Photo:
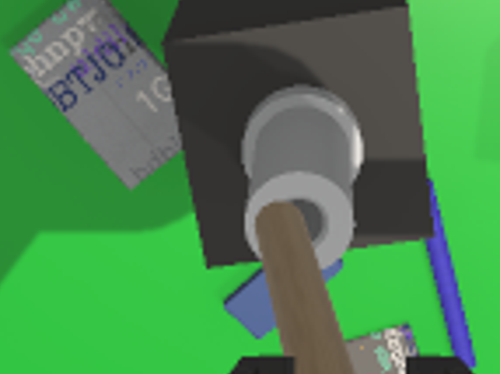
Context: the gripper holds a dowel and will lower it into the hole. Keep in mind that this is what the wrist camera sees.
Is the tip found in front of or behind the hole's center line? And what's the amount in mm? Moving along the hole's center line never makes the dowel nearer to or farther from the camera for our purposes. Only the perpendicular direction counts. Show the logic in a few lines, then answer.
Tip at (279, 224), hole at (299, 224)
Gap along the axis ≈ 11.1 mm
Pushed straight in, it lands at (281, 196)
Its miss has a component of 26.6 px toward the viewer
Scale that way ≈ 6.54 px/mm
Offset = 26.6 / 6.54 = 4.1 mm
So: In front, 4.1 mm
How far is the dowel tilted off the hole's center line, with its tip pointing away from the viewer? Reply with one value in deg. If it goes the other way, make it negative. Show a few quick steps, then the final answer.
If it were straight, the dowel would be seen about 22° from end-on
It's seen about 20° from end-on
Its tail end leans 22 - 20 = 2° toward the viewer, so its tip points away from the viewer
So: 2
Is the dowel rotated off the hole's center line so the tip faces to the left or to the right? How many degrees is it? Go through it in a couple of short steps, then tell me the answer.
Tip at (279, 224)
30 mm back along its center line: (303, 310)
If it were straight, that would be at (272, 319)
The difference has a component of 30.4 px to the right
At about 8.63 px/mm, that's 30.4 / 8.63 = 3.5 mm
Its tail end leans asin(3.5 / 30) = 7° that way, so its tip points to the left
So: Left, 7°
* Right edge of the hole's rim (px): (323, 225)
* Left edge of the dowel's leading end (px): (254, 224)
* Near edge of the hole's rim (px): (300, 201)
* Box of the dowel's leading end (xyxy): [254, 200, 304, 248]
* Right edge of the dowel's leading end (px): (304, 225)
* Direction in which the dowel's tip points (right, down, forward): [-0.10, -0.42, 0.90]
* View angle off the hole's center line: 21°
